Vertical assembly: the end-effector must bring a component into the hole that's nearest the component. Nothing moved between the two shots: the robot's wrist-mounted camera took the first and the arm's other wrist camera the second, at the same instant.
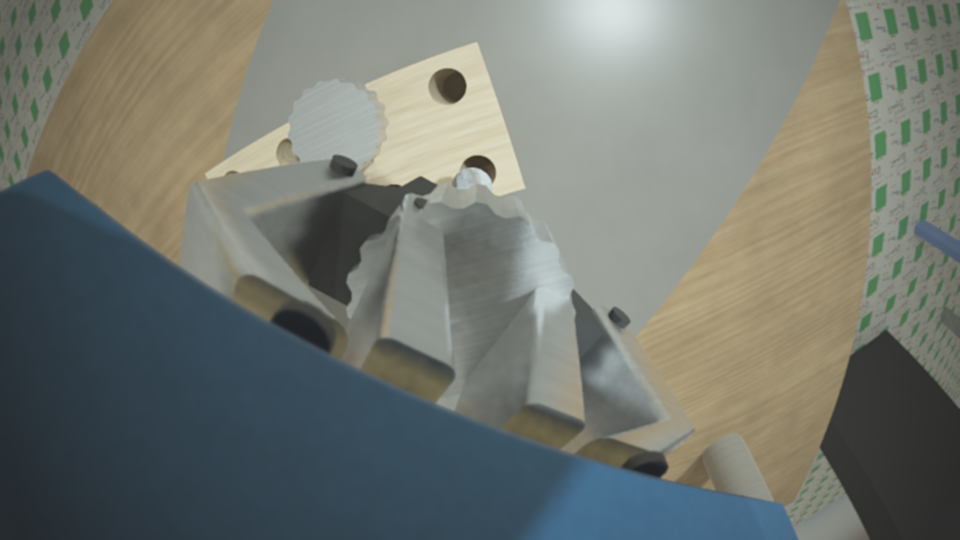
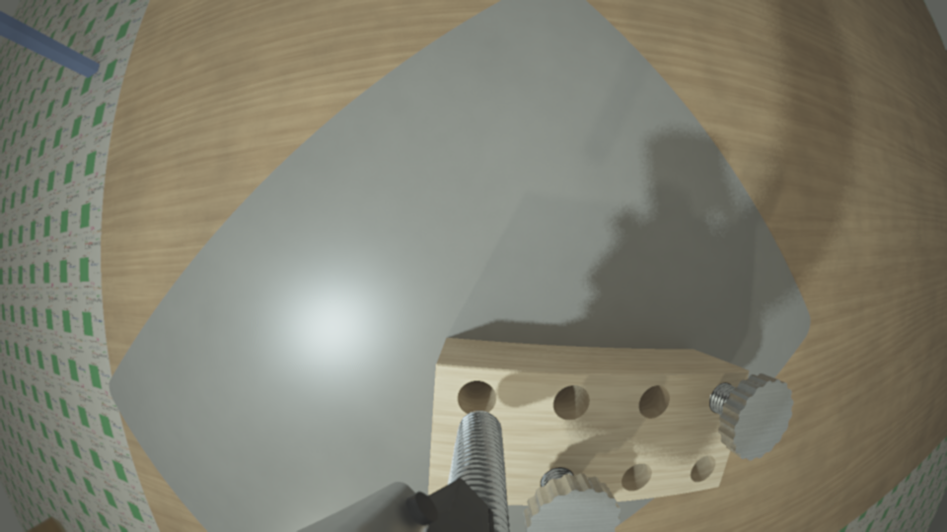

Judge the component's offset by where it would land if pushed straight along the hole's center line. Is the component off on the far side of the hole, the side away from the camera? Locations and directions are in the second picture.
Yes
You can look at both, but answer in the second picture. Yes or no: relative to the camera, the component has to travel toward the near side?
Yes
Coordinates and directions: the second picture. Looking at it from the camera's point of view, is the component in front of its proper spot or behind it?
behind
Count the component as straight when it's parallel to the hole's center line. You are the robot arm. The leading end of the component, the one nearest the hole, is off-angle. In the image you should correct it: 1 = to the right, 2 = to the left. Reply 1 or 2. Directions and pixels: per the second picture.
2
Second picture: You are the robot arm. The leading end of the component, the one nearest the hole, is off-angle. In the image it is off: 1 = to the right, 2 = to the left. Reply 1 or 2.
1
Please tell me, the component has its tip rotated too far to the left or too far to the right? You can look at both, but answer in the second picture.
Too far to the right.
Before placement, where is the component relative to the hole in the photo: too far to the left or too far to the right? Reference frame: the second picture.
It's too far to the right.
